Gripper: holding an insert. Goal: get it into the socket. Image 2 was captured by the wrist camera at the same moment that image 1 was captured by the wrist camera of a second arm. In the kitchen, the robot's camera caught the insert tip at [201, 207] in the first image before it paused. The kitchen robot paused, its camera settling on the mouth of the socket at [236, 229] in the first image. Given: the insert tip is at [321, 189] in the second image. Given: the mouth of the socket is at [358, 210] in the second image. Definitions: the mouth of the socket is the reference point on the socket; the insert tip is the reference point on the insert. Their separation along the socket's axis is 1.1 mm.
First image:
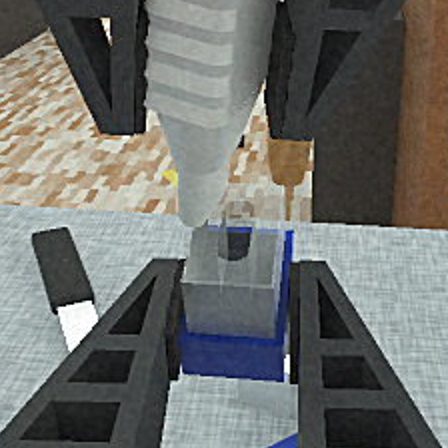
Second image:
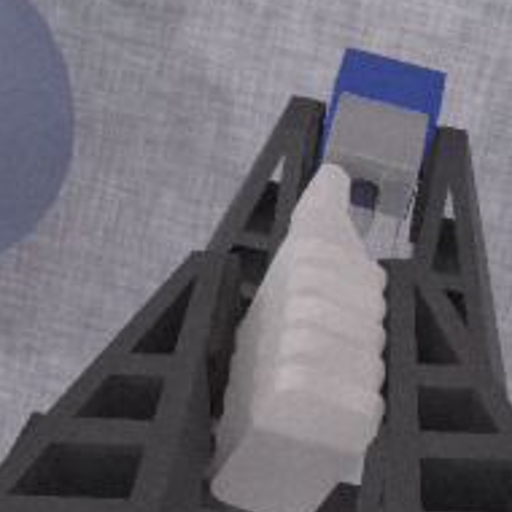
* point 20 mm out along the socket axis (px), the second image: [333, 309]
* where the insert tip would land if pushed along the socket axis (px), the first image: [202, 212]
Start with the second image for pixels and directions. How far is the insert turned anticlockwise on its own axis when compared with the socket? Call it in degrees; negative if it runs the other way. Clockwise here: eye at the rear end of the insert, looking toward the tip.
-16.1
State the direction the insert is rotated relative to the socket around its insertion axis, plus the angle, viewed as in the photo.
clockwise, 16.1°
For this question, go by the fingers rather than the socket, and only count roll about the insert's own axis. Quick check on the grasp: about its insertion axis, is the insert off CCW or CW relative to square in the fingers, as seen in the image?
CW
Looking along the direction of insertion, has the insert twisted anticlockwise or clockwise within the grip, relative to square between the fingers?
clockwise
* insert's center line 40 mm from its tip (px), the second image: [298, 400]
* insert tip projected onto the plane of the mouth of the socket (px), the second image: [322, 184]
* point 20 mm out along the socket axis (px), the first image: [230, 139]
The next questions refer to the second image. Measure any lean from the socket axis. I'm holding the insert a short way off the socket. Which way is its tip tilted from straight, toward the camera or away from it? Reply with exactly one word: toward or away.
away
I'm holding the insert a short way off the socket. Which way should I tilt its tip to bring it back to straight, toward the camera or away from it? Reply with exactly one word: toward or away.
toward
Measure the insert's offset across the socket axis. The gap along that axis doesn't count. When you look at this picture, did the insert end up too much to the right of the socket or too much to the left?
left
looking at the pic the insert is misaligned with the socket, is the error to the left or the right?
to the left
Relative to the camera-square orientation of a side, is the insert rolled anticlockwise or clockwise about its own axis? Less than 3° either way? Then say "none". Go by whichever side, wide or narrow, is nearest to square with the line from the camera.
clockwise
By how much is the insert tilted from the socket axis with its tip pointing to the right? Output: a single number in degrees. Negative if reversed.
-6.7
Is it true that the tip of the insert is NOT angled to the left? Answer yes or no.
no
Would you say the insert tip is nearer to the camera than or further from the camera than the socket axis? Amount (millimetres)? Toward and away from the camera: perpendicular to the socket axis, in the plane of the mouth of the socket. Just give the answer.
nearer, 3.3 mm
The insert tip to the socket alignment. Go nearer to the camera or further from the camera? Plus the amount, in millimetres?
further, 3.3 mm
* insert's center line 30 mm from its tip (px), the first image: [214, 55]
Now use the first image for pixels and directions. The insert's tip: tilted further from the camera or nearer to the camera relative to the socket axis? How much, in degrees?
nearer, 4.5°
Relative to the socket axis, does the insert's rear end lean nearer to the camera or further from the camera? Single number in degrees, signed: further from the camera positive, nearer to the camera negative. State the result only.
4.5
